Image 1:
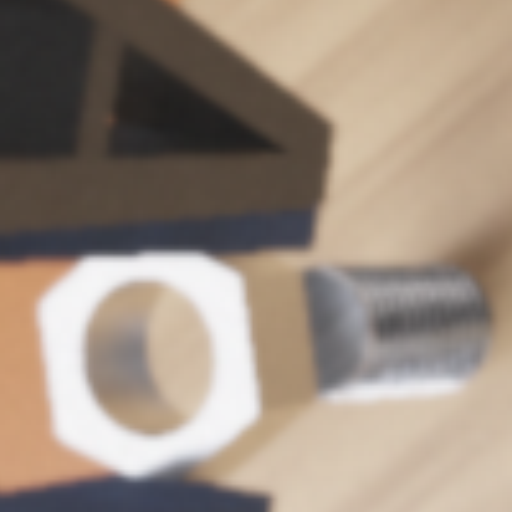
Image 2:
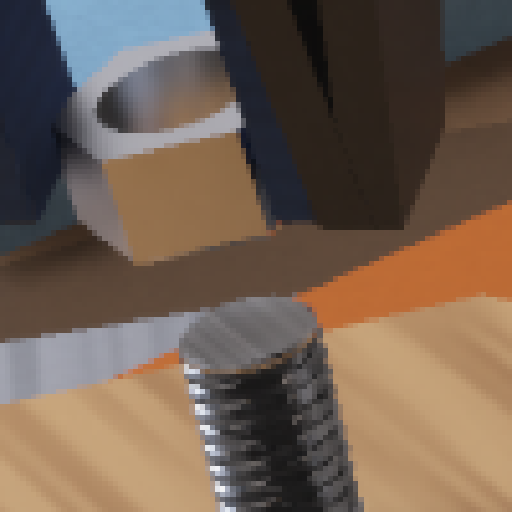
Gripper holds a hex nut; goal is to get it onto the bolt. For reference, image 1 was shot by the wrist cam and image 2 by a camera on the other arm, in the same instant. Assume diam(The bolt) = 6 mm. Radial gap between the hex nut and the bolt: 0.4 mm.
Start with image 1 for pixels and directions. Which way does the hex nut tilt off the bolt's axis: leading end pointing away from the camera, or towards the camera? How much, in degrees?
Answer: 0.4° away

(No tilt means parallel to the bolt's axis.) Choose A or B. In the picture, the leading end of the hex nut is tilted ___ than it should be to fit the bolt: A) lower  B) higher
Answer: B

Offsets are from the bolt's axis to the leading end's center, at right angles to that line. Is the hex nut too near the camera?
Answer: No

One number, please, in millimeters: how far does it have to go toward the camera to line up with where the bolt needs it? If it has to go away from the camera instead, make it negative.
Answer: +1.2 mm
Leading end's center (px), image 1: (215, 346)
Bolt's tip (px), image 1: (312, 331)
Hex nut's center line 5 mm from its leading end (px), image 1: (149, 357)
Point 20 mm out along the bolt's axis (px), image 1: (36, 343)
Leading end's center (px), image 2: (211, 196)
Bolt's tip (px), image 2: (247, 330)
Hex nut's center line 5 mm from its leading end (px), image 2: (177, 92)
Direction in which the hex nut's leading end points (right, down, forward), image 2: [0.21, 0.88, 0.43]
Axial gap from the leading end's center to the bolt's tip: 0.57 cm
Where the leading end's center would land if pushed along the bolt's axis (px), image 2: (240, 316)
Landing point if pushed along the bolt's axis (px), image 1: (289, 343)

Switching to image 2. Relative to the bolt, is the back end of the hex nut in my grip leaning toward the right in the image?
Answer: No

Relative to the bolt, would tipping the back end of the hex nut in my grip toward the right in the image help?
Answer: Yes
